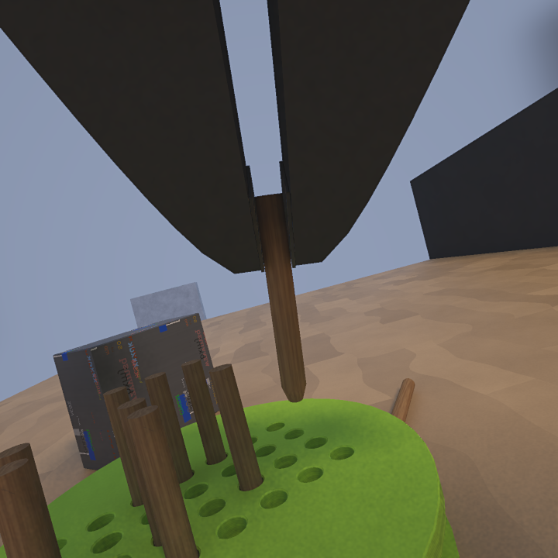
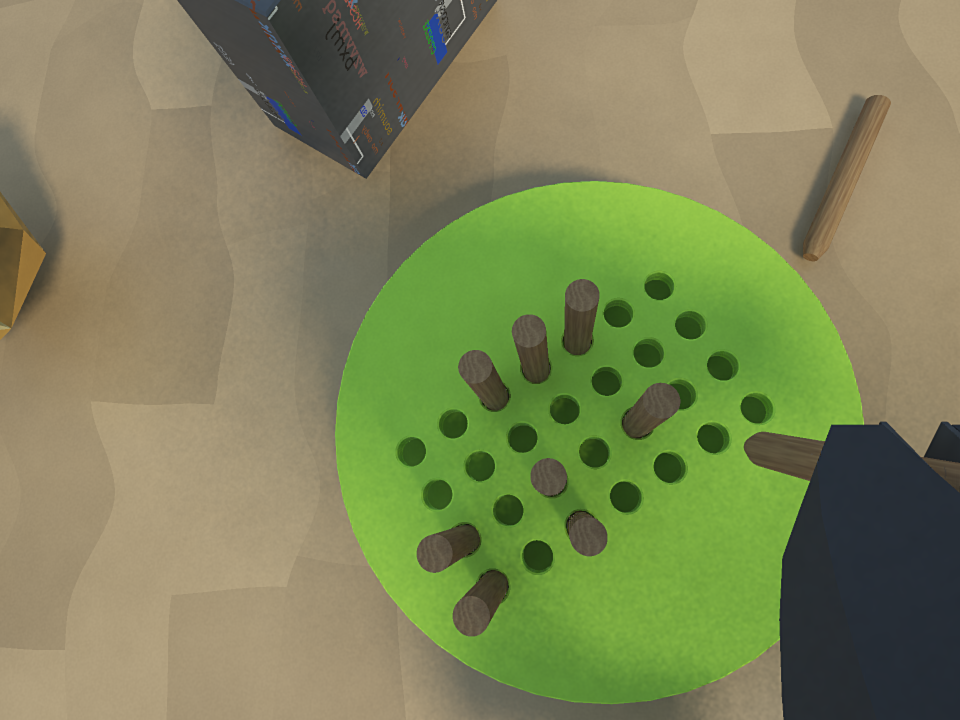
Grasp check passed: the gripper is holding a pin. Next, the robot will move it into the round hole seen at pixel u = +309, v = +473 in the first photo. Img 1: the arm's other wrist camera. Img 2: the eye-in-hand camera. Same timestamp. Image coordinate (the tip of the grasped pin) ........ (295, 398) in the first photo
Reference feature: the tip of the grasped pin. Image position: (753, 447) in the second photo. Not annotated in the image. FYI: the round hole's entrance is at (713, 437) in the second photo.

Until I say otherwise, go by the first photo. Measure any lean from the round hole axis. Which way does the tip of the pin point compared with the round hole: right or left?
Left

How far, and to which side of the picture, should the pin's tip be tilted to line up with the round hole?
6° to the right

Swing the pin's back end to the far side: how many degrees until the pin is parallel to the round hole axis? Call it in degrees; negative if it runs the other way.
11

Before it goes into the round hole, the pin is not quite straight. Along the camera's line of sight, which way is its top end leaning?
Toward the camera

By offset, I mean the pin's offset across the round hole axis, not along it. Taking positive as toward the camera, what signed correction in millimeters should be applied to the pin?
-4 mm

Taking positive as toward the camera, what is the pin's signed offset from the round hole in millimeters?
+4 mm
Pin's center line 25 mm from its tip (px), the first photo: (283, 307)
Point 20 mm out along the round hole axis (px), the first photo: (291, 403)
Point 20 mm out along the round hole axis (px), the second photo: (739, 427)
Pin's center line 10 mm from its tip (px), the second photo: (780, 453)
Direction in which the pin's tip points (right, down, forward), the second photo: [0.00, 0.04, 1.00]
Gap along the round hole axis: 22 mm
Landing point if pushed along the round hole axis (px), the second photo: (722, 454)
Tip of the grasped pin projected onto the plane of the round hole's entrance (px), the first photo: (317, 480)

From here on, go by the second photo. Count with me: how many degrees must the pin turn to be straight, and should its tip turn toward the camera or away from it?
4 degrees, away from the camera.

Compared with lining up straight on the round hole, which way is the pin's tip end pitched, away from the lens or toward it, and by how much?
Toward the lens, 4°
